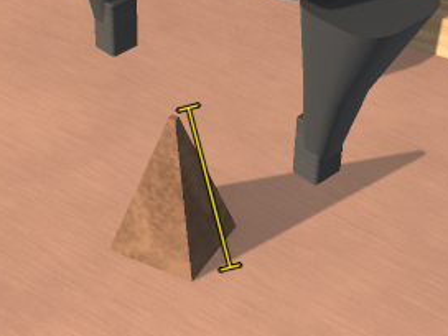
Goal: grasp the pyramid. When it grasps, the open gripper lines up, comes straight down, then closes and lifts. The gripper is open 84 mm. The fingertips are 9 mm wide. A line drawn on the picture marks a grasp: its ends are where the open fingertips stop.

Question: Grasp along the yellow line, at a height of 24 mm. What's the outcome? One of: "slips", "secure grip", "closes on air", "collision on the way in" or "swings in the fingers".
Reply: slips
